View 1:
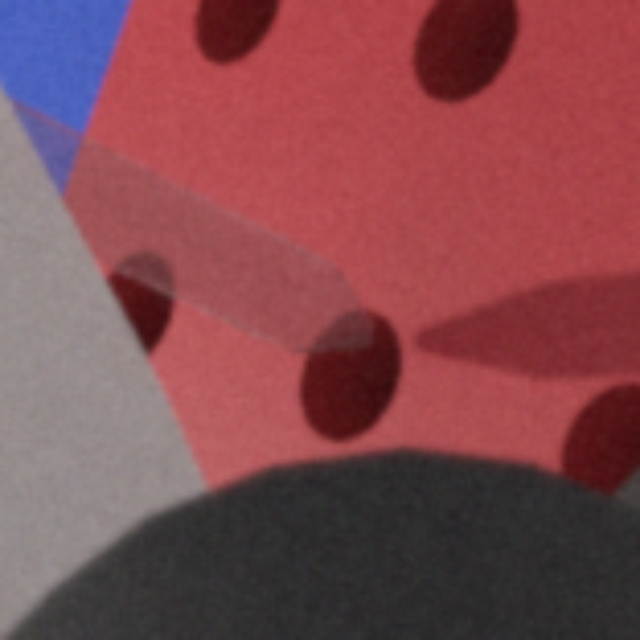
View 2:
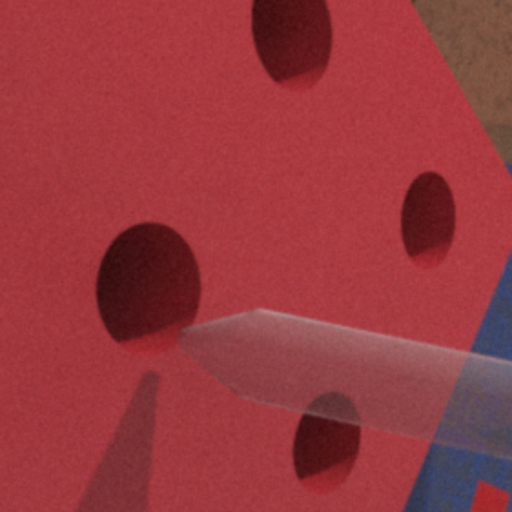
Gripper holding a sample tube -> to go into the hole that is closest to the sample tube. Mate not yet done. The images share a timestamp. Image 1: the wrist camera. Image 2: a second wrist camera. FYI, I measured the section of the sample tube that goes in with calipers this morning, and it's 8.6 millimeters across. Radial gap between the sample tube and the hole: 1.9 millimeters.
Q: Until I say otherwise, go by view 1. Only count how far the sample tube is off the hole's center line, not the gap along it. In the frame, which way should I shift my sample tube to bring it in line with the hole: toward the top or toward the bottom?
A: bottom

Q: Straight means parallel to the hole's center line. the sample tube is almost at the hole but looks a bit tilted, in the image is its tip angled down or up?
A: its tip is angled down.

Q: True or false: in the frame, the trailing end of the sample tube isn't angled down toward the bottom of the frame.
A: True

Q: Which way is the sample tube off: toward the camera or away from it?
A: Toward the camera, 2.5 mm.
